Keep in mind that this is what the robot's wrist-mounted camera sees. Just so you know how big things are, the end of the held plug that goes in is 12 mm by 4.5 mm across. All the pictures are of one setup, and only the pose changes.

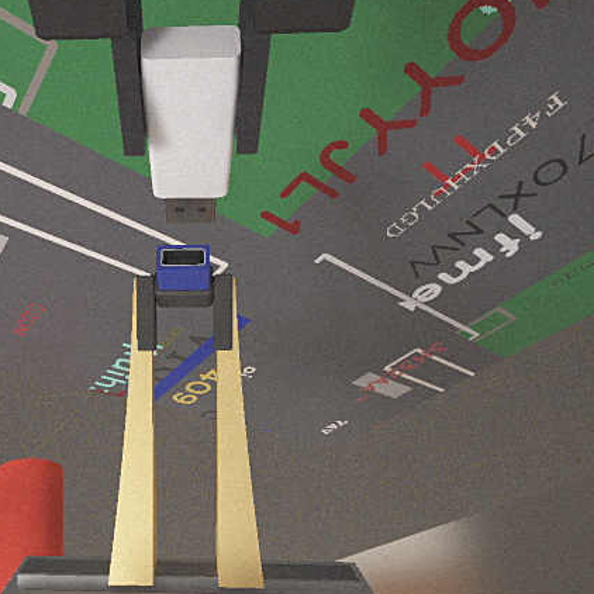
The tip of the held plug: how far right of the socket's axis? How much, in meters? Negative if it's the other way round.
0.002
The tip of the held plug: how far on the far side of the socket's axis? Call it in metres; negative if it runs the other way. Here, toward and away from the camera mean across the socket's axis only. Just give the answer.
-0.004
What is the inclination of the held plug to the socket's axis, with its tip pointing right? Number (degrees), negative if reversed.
-1
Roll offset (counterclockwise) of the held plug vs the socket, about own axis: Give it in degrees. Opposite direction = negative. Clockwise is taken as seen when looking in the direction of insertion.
0
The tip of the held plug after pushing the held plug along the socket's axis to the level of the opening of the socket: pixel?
(191, 267)

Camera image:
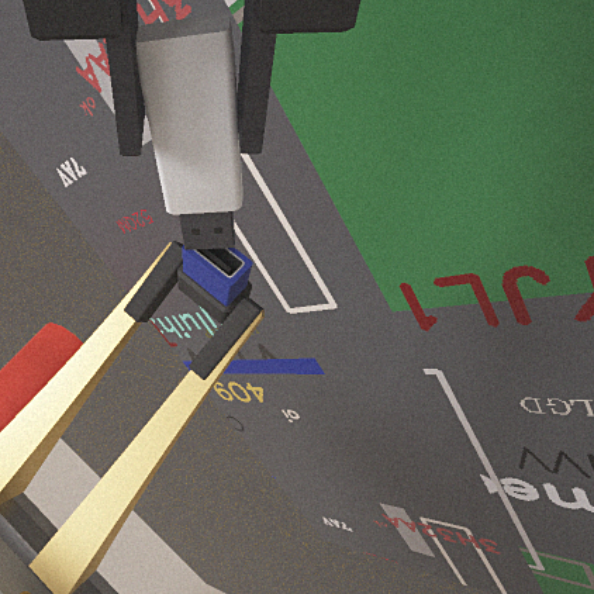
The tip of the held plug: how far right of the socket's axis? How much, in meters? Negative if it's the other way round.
-0.002
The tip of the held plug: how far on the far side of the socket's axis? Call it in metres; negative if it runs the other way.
0.002
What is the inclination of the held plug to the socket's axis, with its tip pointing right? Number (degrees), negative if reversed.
10
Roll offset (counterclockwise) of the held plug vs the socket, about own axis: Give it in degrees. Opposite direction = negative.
38
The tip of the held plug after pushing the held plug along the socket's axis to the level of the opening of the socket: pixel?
(209, 248)

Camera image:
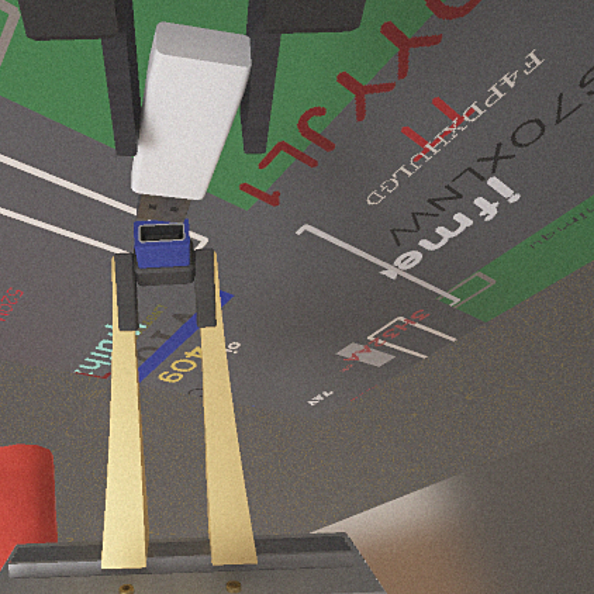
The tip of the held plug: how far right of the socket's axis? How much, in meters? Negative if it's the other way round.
0.000
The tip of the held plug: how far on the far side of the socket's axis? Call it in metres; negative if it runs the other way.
-0.006
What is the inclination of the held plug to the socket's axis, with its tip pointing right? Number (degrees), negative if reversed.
-12
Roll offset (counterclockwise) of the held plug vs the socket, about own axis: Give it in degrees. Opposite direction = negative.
-3
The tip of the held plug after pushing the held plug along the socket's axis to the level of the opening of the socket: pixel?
(163, 251)

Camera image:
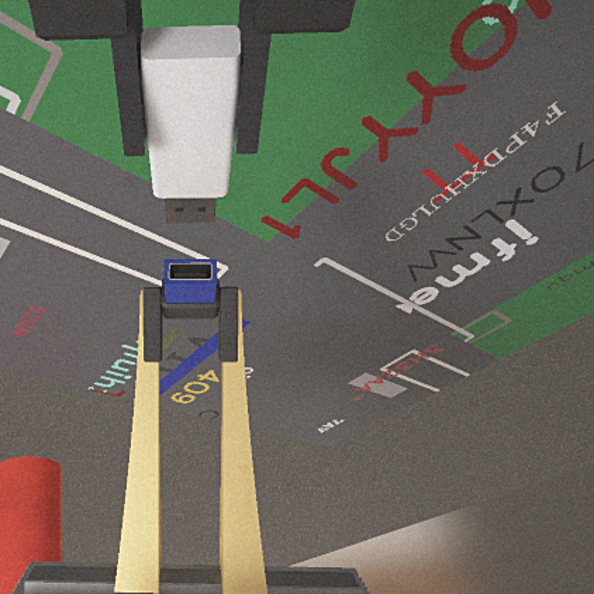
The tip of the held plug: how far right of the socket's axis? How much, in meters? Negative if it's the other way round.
0.000
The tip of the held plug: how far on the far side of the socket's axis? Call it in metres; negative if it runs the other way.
0.000
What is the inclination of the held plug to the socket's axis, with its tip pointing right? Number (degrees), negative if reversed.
0
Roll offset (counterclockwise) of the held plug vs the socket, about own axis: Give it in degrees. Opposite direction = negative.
0
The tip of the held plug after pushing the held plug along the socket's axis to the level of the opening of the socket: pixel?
(190, 271)
